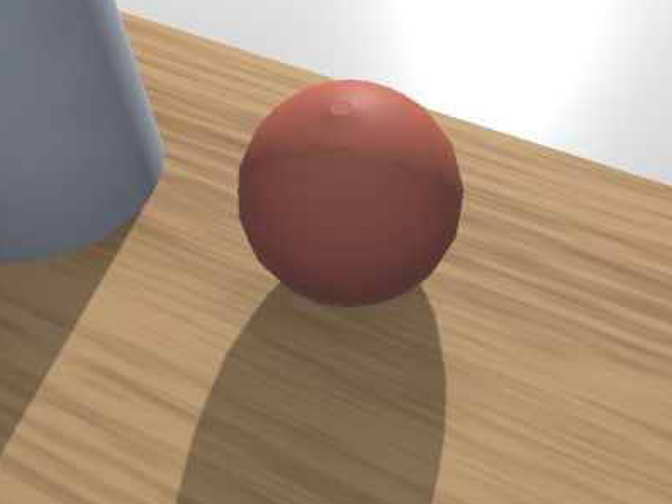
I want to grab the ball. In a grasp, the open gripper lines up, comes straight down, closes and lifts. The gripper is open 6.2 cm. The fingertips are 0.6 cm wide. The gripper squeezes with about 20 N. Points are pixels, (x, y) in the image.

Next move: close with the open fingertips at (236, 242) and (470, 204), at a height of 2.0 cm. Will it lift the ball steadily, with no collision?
Yes.
